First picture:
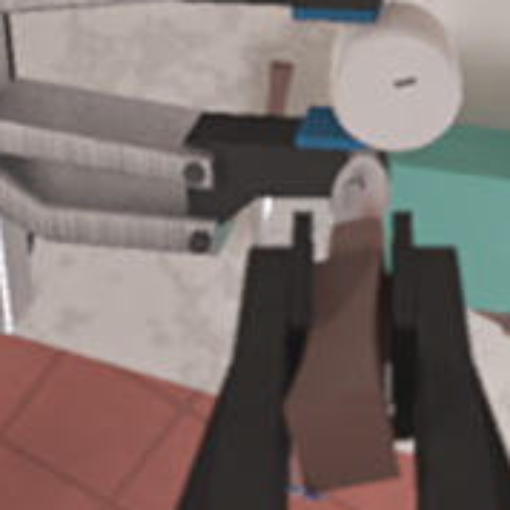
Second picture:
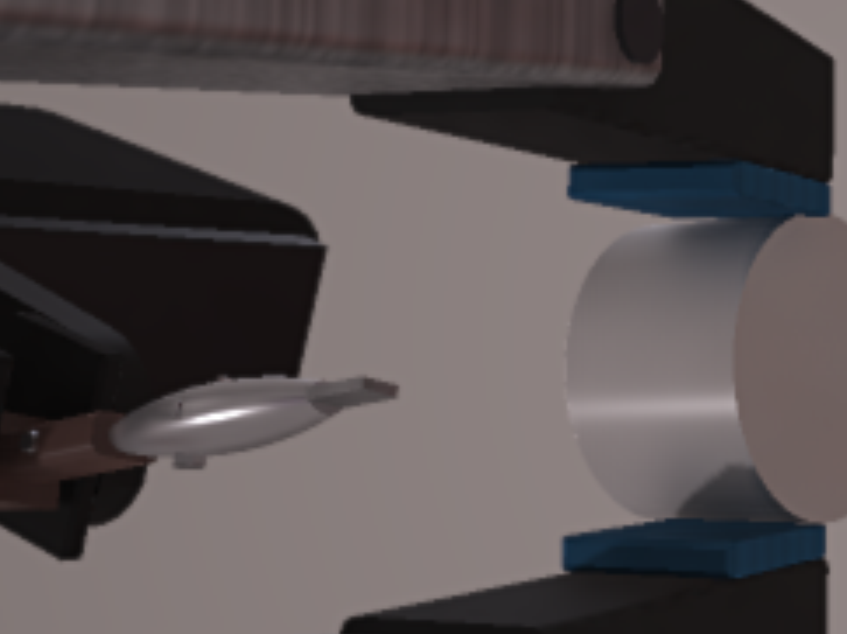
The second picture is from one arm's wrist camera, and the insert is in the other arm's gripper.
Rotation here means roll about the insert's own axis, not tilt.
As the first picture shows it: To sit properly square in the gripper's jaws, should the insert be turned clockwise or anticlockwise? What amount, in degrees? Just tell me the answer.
Clockwise, 13 deg

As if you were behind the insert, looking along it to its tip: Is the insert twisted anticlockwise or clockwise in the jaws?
Anticlockwise
